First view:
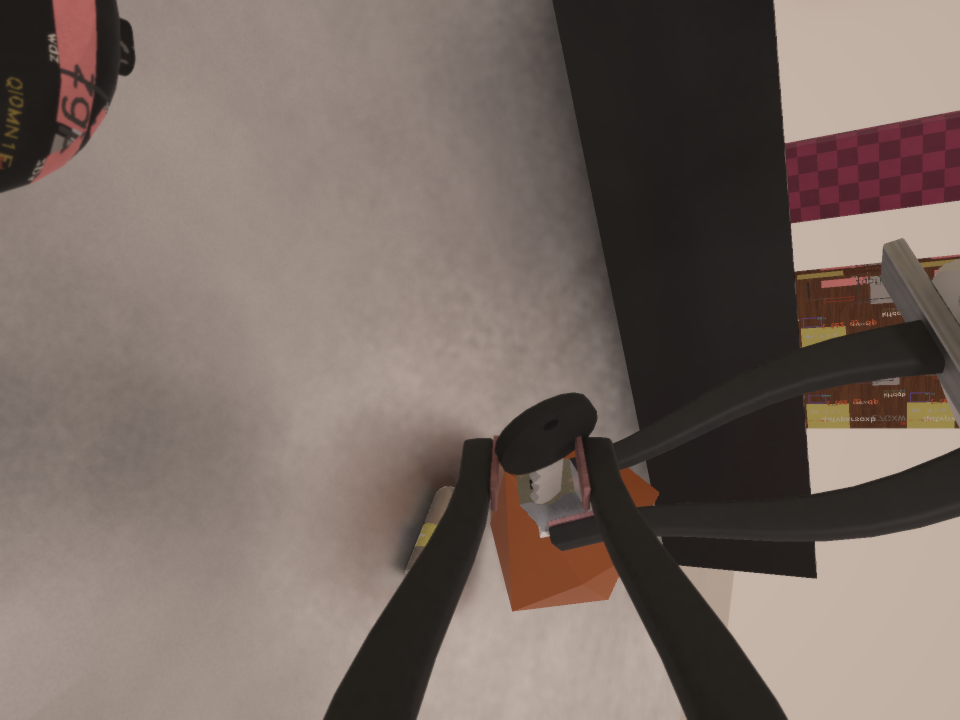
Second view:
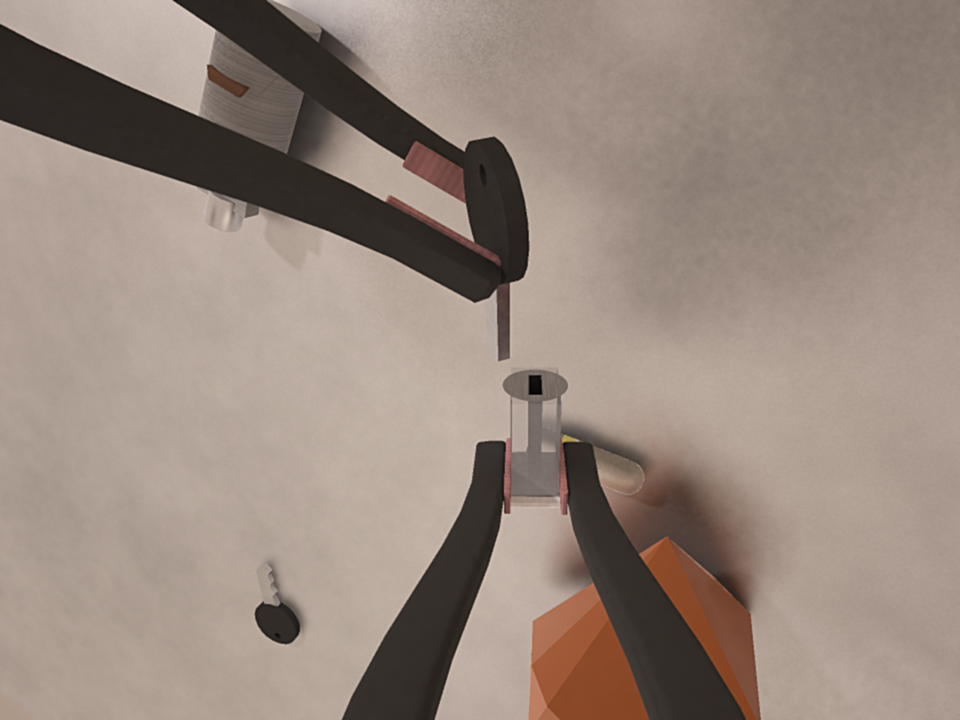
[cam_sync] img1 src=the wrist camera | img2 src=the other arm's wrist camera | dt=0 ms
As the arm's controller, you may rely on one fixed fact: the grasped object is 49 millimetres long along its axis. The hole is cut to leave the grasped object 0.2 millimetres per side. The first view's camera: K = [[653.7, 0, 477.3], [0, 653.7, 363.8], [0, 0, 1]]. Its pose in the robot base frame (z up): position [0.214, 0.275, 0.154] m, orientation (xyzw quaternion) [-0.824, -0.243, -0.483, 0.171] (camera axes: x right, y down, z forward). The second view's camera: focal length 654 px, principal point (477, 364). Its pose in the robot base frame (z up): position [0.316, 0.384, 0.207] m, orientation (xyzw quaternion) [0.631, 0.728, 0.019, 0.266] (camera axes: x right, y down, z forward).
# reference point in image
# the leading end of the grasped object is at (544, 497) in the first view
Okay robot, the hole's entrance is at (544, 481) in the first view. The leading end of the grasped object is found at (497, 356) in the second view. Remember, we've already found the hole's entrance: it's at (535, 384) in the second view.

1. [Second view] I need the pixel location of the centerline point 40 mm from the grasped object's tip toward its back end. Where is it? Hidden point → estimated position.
(493, 193)

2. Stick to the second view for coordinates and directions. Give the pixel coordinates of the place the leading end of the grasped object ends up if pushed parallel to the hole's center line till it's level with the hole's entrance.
(498, 386)

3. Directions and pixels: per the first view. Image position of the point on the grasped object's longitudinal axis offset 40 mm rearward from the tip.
(546, 427)

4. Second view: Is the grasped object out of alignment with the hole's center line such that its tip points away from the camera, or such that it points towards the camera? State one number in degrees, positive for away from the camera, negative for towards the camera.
17

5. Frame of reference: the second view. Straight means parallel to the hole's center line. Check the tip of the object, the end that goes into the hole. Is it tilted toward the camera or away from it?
Away from it

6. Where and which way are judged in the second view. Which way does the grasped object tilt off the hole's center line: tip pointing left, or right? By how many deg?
0 degrees

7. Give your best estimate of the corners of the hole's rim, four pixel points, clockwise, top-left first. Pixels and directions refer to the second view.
(528, 375), (541, 375), (542, 395), (528, 394)

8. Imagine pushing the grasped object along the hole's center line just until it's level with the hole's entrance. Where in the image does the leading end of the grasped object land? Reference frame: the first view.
(551, 507)

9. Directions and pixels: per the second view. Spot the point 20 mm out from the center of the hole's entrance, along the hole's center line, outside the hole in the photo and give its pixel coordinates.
(536, 302)

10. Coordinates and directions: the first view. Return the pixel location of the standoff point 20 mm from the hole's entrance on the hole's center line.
(524, 454)

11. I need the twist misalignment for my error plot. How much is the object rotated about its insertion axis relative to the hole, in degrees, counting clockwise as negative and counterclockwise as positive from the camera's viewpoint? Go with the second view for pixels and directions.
21°

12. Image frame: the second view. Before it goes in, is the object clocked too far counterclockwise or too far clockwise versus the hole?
counterclockwise

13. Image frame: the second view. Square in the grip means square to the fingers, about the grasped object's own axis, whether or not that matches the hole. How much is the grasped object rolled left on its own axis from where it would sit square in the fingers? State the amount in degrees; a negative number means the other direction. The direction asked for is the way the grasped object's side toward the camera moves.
-27

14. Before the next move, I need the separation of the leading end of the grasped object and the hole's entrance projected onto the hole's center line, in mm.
7.5 mm

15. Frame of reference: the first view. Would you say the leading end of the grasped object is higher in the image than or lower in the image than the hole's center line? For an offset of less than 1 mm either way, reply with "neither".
Lower

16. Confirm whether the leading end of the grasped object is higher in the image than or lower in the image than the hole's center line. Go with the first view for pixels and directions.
Lower
